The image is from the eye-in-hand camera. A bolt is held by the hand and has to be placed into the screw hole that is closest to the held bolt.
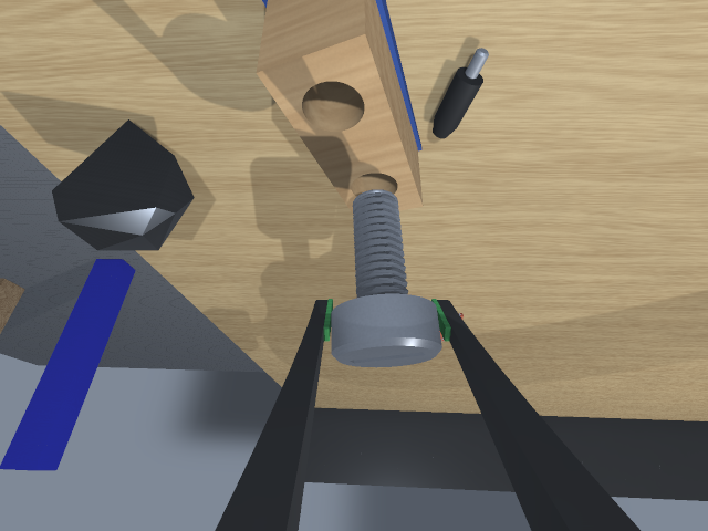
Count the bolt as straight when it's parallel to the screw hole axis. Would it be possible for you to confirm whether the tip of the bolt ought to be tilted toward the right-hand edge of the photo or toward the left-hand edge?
It ought to be tilted toward the right-hand edge.
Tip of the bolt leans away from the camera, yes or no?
Yes
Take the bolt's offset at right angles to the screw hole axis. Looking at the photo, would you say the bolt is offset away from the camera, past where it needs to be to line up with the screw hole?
No
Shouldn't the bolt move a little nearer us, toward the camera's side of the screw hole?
No
